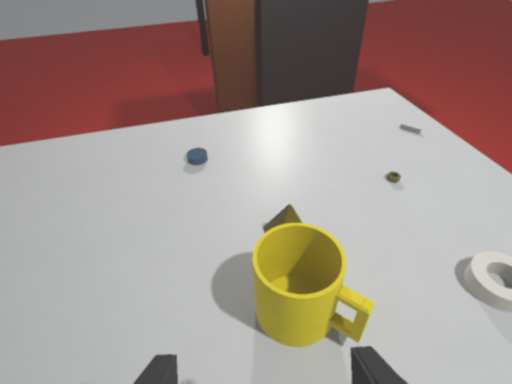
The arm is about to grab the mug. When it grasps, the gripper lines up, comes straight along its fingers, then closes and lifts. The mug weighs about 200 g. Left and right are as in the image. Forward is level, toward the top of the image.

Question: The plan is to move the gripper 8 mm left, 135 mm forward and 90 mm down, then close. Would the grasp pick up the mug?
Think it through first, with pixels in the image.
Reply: Open fingertips: [216, 249] and [291, 246]
Their height above the table: 78 mm
Way in: clear.
The fingers overlap it by 16 mm from their tips.
Width at the pads: 7 mm
Once gripped, the pads press on it about 15° from head-on.
Weight: about 200 g
Center of mass: [301, 291]
The pads can hold that.
Answer: Yes.
